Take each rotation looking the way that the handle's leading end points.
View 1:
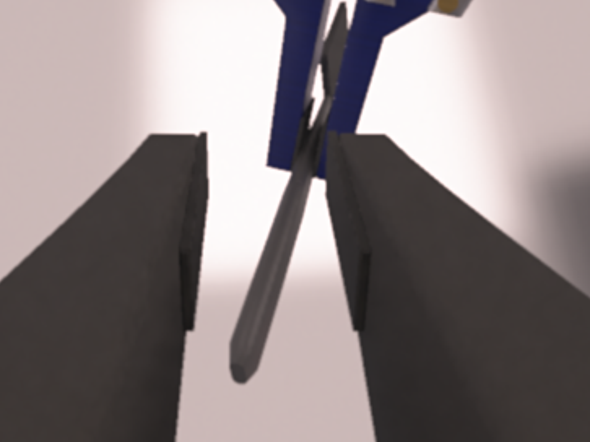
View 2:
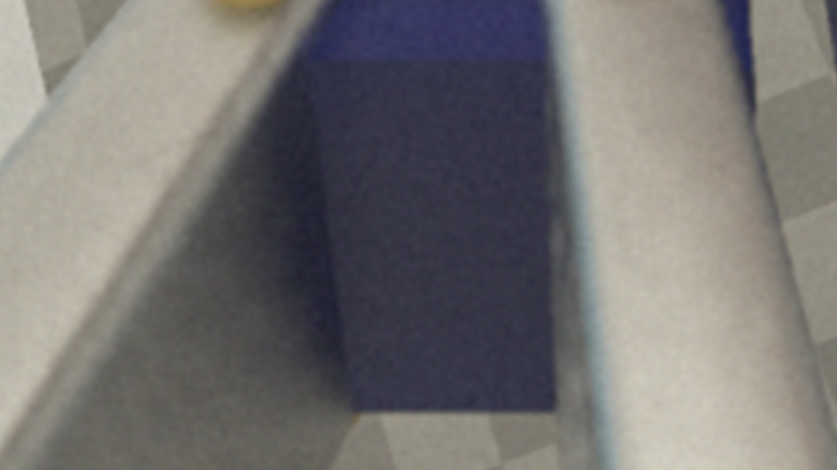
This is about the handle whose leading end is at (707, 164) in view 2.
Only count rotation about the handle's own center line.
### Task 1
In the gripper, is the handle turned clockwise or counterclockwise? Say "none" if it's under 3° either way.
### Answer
clockwise
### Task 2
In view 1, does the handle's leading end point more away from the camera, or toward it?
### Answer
toward
